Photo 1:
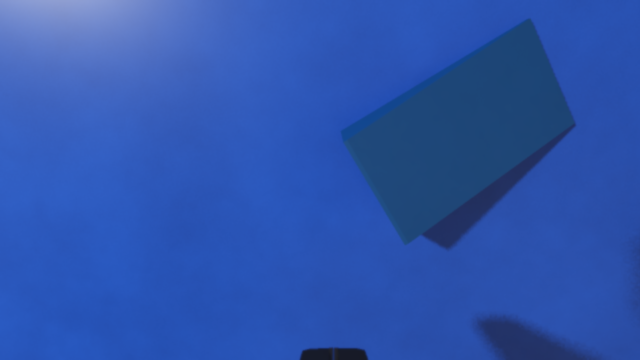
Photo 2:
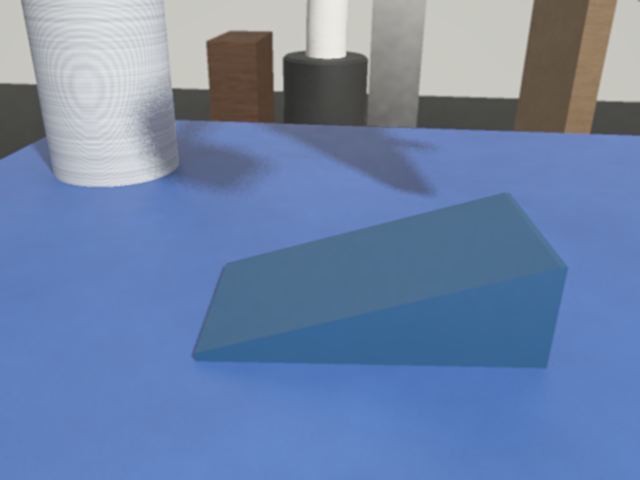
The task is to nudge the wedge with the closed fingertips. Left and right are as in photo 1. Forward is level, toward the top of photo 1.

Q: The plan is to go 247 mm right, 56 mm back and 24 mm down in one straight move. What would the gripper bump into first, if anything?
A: Nothing
